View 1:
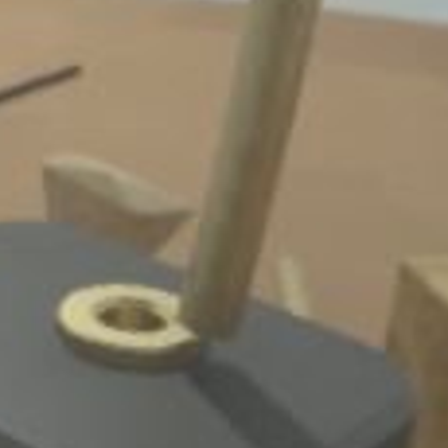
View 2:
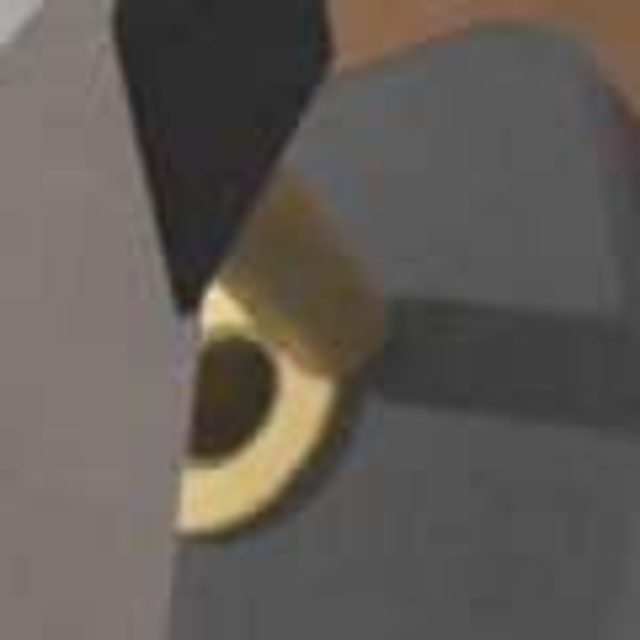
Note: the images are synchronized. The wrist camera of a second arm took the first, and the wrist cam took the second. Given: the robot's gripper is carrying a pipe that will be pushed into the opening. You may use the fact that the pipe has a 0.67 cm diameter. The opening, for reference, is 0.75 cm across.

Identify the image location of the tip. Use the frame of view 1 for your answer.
[207, 325]
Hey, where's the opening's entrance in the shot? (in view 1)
[132, 314]
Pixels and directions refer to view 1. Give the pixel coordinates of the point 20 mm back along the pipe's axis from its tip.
[253, 139]
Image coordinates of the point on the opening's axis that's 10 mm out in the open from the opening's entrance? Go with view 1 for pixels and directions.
[140, 226]
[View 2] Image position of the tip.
[337, 326]
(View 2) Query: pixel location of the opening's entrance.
[216, 395]
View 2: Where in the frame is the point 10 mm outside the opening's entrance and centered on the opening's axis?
[156, 374]
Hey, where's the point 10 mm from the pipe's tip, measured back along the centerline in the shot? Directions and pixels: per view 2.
[299, 281]
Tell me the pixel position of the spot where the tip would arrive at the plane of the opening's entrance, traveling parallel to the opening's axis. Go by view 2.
[345, 331]
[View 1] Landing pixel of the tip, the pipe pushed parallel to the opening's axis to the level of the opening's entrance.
[204, 340]
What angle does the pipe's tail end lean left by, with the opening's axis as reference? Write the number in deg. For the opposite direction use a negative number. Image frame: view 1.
-7
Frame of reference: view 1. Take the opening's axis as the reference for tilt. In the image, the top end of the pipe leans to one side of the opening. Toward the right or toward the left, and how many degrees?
Toward the right, 7°
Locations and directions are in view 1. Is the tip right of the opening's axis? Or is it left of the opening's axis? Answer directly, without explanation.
right
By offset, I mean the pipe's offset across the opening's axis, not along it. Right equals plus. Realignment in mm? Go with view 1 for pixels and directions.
-8 mm
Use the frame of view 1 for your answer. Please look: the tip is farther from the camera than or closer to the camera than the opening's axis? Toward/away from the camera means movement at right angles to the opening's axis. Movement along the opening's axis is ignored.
closer
